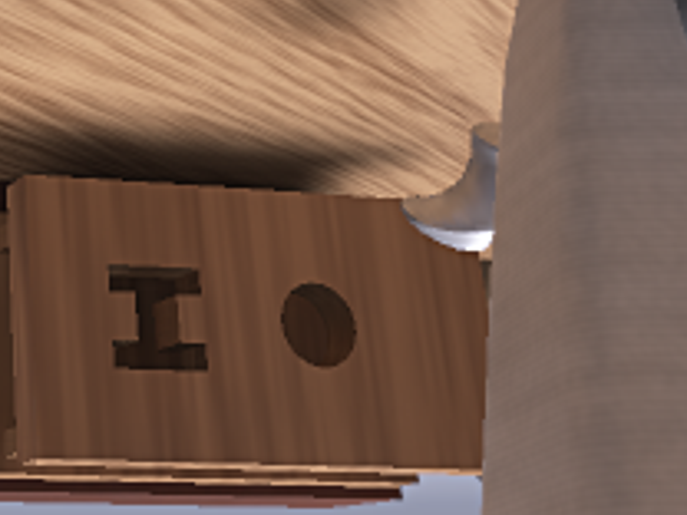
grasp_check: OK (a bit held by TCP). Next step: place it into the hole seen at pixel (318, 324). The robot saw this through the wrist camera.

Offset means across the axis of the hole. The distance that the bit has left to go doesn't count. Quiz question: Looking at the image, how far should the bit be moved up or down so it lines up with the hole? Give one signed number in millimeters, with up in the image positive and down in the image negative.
-5.7 mm

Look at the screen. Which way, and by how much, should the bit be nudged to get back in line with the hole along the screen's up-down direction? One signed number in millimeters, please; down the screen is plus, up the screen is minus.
+5.7 mm

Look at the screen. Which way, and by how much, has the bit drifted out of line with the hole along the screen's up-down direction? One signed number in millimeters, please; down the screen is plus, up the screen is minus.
-5.7 mm

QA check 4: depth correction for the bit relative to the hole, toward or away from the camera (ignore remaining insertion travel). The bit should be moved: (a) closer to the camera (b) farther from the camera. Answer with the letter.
b

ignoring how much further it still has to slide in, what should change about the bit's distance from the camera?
make it farther

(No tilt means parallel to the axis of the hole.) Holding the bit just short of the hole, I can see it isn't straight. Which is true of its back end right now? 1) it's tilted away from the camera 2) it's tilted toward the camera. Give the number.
2

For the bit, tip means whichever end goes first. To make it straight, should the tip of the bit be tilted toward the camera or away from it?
The tip should be tilted 13° toward the camera.

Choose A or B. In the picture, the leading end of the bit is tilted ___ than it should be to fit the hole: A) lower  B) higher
A
